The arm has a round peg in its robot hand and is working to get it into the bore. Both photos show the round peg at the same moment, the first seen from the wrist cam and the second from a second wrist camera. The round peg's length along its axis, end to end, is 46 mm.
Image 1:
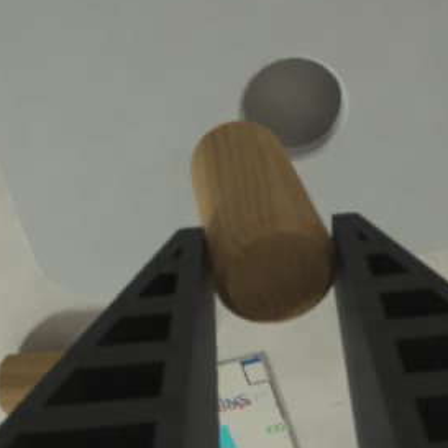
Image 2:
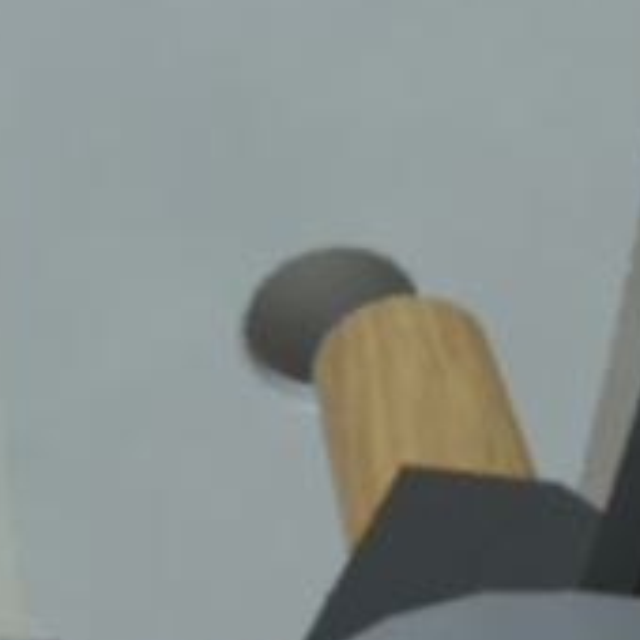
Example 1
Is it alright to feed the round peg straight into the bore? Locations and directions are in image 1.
No. Tilt the round peg's back end 8° to the left, pivoting on its leading end. Shift the round peg 14.4 mm to the right and 1.9 mm away from the viewer. Then push it straight in.
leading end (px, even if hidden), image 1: [237, 164]
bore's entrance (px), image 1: [293, 110]
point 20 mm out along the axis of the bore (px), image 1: [300, 143]
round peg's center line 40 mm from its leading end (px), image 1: [272, 259]
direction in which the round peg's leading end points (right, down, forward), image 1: [-0.18, -0.52, 0.84]
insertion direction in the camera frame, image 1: [-0.05, -0.56, 0.83]
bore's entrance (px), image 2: [336, 332]
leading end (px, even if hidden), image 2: [398, 356]
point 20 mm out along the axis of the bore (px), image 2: [355, 408]
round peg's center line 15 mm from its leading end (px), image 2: [423, 443]
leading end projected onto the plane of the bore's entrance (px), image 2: [361, 242]
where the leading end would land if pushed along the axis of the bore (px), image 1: [236, 109]
